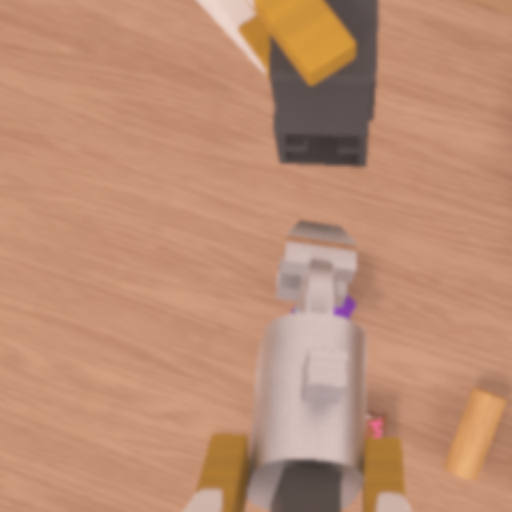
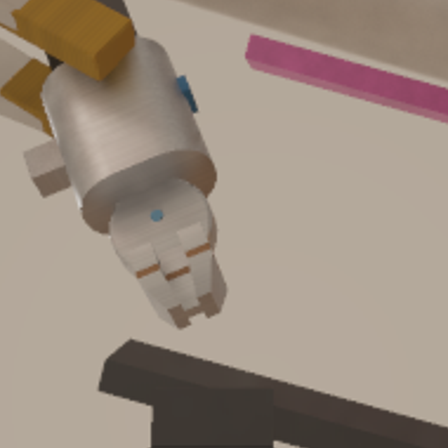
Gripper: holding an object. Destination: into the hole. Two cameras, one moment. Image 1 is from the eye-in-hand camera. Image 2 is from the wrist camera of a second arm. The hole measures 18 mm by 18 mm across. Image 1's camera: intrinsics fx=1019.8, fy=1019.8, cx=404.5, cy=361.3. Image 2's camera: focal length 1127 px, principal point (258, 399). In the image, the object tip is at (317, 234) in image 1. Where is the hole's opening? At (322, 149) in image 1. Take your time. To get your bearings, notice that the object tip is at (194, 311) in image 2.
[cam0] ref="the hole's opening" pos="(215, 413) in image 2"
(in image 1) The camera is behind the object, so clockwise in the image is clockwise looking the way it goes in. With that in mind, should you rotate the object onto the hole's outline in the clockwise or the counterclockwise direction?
Rotate it in the counterclockwise direction.
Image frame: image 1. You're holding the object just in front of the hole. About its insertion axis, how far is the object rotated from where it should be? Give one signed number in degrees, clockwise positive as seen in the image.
+11°
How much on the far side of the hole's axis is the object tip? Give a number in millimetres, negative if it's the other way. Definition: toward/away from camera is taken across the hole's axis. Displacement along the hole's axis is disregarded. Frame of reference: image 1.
-4.6
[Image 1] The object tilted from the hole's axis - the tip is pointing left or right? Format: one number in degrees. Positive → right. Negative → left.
0
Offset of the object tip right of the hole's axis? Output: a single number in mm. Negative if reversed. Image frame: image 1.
-0.4
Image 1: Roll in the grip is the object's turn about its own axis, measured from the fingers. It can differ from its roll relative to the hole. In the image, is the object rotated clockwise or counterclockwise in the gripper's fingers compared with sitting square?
clockwise
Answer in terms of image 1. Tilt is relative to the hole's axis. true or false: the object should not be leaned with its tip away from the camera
true
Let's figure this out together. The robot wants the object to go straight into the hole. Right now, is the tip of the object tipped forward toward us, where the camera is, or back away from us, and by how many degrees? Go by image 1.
Back away from us, 19 degrees.
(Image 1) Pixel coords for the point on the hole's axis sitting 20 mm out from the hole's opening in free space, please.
(319, 229)
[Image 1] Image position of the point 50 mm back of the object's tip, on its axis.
(307, 427)
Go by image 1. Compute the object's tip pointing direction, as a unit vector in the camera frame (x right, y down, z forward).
[0.00, -0.87, 0.49]
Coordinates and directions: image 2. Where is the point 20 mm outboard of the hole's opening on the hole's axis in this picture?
(217, 323)
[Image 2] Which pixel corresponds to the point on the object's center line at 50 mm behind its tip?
(124, 128)
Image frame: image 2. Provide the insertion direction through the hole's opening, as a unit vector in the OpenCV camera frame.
[0.00, 0.90, -0.44]
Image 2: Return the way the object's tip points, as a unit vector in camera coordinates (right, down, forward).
[0.33, 0.84, -0.42]
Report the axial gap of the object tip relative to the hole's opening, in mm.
22.7 mm
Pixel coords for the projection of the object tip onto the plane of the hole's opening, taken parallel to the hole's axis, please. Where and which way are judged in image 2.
(191, 412)
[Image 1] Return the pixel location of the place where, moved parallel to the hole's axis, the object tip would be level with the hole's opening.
(320, 142)
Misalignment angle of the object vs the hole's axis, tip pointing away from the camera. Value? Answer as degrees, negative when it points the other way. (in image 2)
-1
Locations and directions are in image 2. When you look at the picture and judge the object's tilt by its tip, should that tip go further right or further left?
The tip should go further left.
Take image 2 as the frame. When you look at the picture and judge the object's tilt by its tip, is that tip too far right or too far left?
The tip is too far right.
